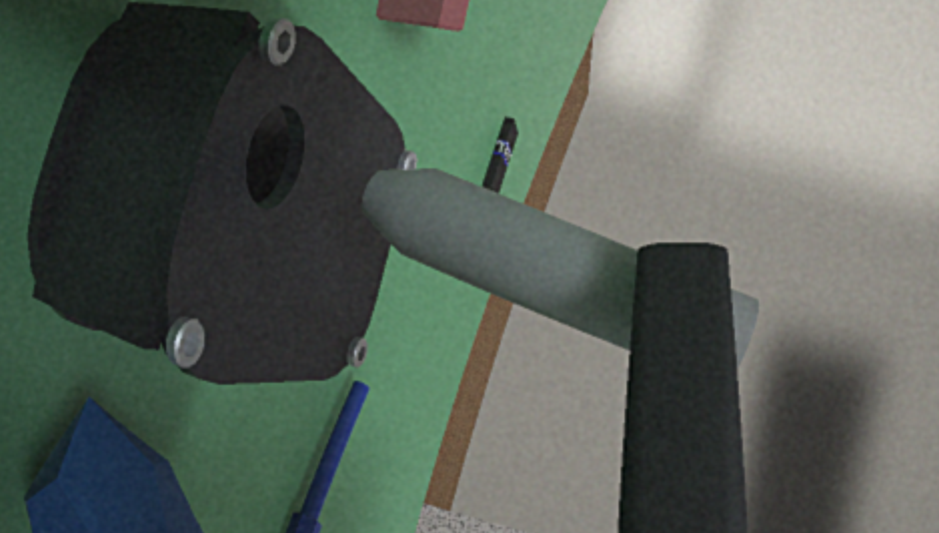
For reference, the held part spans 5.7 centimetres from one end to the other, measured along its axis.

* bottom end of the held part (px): (374, 192)
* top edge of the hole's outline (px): (289, 105)
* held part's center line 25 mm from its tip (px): (527, 257)
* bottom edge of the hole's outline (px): (265, 208)
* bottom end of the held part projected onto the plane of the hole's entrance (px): (318, 179)
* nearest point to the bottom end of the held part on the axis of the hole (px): (337, 170)
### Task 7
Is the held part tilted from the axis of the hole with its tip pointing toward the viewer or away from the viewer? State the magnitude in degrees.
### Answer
0°
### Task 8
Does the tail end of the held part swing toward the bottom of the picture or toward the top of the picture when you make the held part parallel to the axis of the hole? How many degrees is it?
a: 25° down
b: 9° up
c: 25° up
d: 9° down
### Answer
b
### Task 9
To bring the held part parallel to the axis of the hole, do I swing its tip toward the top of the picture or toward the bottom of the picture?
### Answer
down
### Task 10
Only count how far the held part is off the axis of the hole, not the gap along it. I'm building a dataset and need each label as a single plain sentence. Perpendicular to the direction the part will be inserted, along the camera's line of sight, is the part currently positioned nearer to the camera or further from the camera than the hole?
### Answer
It is positioned further from the camera.
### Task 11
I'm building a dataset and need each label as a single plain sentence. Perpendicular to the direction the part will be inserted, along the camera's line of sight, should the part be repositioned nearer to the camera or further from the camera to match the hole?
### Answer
It should be repositioned nearer to the camera.
